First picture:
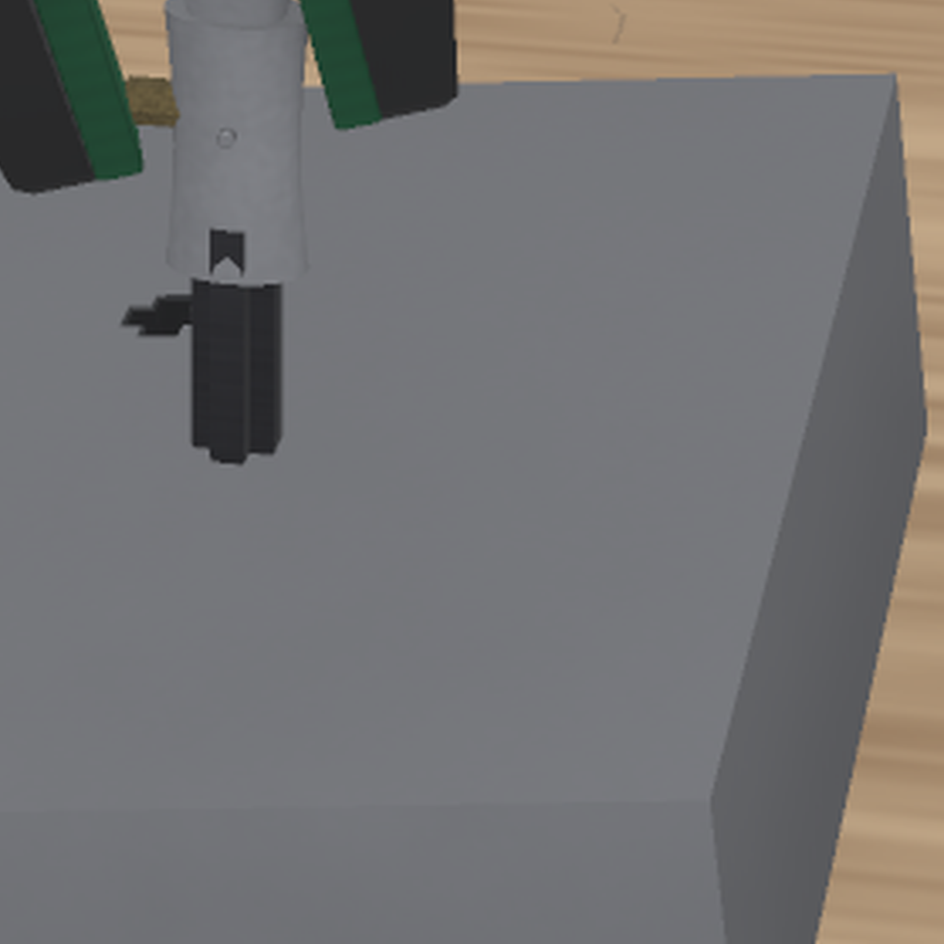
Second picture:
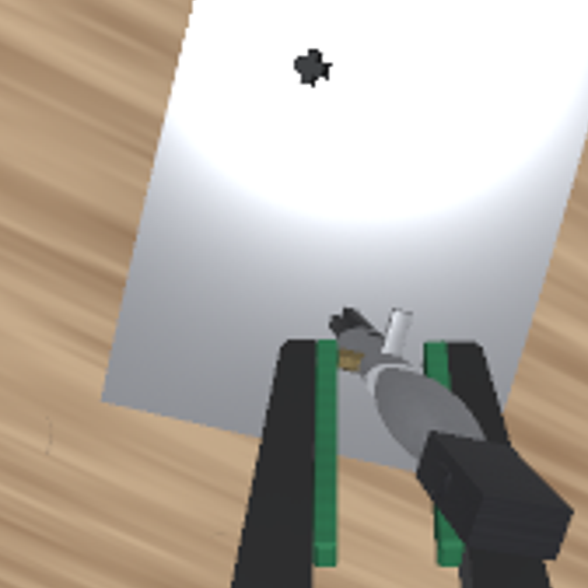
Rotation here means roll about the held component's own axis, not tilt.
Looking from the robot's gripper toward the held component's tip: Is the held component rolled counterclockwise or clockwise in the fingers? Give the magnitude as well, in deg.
16 degrees clockwise
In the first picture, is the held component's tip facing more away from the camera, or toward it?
Away
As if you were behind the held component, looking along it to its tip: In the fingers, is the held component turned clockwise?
Yes
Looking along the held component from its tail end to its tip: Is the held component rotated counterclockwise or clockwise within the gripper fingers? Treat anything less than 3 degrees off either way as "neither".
Clockwise
